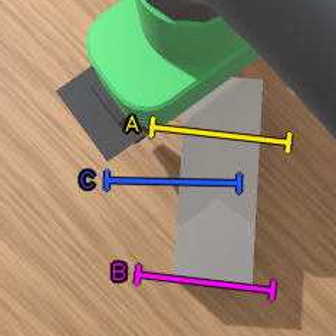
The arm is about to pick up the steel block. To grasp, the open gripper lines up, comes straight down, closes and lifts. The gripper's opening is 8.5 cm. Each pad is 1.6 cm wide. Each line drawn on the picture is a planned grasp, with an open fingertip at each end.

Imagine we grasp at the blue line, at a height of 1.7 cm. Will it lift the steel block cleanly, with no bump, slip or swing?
No.
